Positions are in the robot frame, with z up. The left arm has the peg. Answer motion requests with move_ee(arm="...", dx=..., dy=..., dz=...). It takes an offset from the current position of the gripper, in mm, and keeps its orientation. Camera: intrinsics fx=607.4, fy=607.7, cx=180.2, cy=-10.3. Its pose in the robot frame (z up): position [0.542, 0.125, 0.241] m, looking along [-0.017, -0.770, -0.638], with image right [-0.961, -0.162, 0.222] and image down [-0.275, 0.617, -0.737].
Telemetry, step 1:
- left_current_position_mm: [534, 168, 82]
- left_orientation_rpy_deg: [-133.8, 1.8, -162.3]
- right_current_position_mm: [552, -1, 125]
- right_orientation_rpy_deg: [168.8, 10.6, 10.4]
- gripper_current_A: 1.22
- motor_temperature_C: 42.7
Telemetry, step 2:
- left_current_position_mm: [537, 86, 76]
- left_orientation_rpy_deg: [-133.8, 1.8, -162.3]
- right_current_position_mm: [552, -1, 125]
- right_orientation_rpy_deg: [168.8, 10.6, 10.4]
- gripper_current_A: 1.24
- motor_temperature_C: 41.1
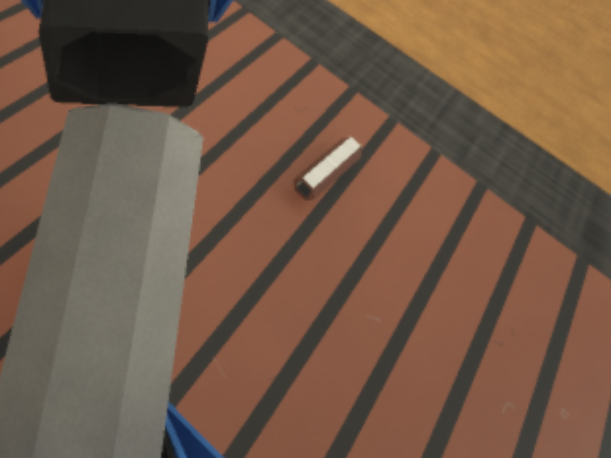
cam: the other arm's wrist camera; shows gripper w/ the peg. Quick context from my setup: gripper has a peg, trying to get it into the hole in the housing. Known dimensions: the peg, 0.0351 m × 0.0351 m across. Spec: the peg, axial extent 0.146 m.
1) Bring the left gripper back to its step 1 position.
move_ee(arm="left", dx=-3, dy=82, dz=6)

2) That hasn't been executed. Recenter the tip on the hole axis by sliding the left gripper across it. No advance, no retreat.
move_ee(arm="left", dx=4, dy=3, dz=9)

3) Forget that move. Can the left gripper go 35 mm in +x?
move_ee(arm="left", dx=35, dy=0, dz=0)
